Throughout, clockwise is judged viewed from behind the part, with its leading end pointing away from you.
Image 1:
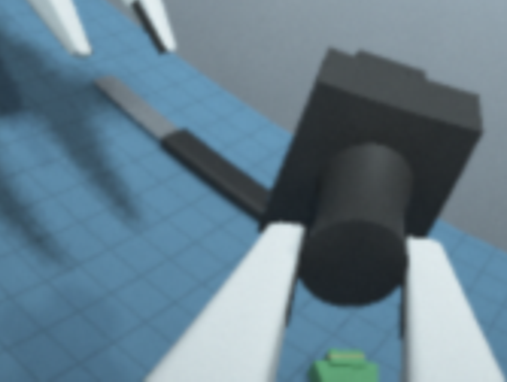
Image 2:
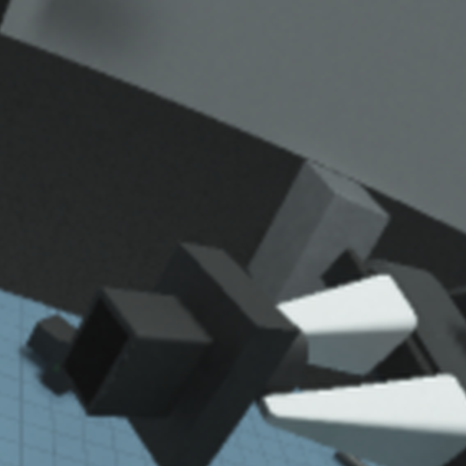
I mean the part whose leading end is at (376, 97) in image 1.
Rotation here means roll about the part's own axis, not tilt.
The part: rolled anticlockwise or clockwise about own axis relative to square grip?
Clockwise
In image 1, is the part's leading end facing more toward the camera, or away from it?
Away
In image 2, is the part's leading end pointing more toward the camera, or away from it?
Toward
